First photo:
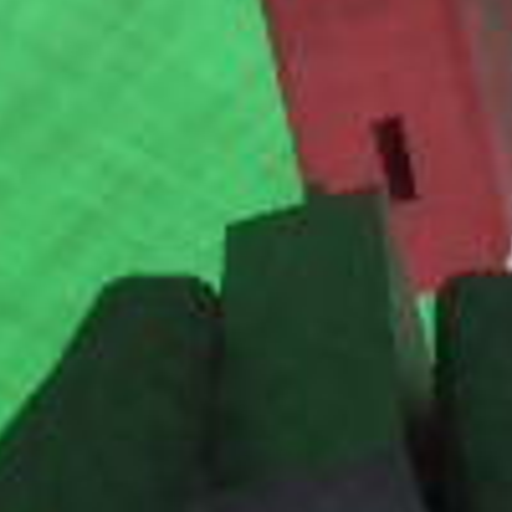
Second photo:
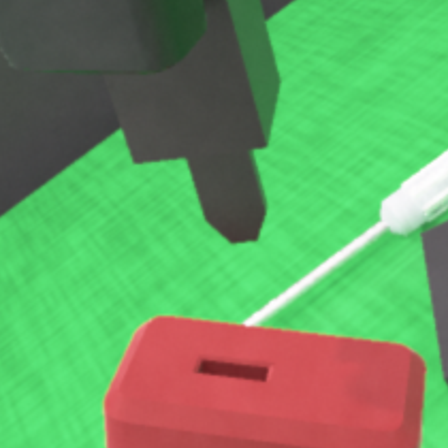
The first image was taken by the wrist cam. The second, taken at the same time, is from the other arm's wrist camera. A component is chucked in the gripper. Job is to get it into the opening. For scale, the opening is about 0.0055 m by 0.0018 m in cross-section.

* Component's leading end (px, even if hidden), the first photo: (324, 199)
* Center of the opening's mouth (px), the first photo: (395, 160)
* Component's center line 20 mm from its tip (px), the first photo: (329, 356)
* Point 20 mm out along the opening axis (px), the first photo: (355, 238)
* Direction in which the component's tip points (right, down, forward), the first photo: [-0.01, -0.29, 0.96]
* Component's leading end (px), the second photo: (244, 240)
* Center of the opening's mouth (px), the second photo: (233, 367)
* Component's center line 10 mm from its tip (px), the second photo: (213, 135)
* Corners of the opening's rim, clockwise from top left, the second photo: (202, 356), (269, 364), (265, 379), (196, 370)
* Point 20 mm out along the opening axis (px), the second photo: (230, 145)
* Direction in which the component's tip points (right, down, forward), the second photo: [0.22, 0.87, 0.44]
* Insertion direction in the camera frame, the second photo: [0.00, 0.92, 0.39]
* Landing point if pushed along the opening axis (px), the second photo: (245, 342)
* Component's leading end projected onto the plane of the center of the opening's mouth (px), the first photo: (346, 164)
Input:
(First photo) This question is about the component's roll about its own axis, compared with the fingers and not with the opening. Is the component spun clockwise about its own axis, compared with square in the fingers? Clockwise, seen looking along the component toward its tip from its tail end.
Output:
No
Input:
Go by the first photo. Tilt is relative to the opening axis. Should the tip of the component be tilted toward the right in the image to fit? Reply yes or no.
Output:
yes
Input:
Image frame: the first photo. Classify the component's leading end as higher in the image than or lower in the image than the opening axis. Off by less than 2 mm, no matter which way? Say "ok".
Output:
ok
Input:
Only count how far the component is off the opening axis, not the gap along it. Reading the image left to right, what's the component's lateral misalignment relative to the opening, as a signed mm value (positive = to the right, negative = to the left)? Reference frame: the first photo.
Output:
-3.2 mm
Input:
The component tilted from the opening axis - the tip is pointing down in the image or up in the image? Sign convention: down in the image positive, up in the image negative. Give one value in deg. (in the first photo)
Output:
-10.1
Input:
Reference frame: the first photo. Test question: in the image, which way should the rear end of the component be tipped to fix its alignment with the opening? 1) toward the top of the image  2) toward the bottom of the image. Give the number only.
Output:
1
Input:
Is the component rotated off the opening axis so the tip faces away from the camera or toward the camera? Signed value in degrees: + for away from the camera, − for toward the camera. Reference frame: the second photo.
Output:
3.9
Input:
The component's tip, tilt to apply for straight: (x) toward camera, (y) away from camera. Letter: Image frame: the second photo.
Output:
x
